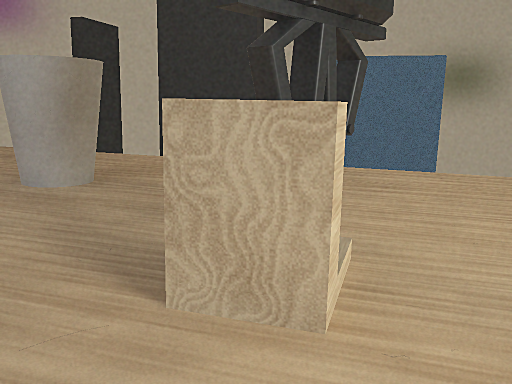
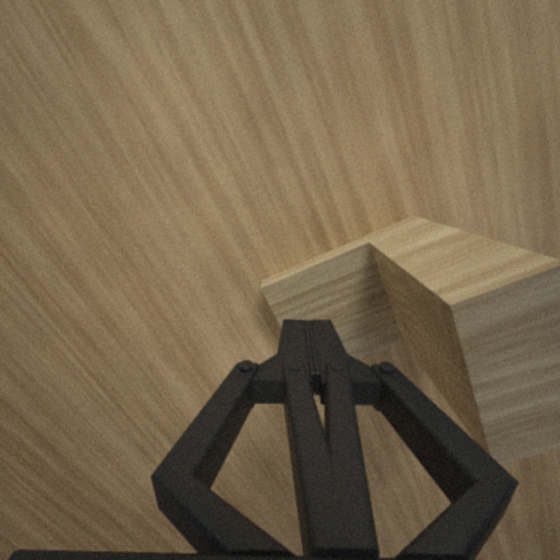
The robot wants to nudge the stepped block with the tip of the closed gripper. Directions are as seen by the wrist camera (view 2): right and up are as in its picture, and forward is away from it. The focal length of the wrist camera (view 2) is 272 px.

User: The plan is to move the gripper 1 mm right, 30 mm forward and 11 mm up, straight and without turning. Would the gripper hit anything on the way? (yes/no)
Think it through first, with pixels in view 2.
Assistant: Path of the gripper's tip: (306, 328) to (302, 298)
Height above the table: 27 mm to -4 mm
After 17 mm, a finger hits the stepped block at (305, 302).
Answer: yes

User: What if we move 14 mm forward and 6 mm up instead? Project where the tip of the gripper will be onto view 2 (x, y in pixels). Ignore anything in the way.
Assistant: (303, 311)

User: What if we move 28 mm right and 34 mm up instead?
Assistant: (371, 250)
